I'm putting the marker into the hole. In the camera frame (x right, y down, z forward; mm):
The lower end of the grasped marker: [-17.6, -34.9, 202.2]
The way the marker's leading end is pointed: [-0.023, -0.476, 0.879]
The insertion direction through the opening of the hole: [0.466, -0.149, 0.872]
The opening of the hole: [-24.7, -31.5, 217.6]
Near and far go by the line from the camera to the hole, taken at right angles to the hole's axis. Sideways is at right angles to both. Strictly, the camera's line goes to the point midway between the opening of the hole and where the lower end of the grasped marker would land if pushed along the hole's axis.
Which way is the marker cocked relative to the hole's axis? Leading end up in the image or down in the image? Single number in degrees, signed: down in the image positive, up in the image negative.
-19
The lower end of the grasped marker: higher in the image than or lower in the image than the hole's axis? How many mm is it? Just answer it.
higher, 6 mm
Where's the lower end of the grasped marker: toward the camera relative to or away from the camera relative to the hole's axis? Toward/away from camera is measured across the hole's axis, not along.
toward
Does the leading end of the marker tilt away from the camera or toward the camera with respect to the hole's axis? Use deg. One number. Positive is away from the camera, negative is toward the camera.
29
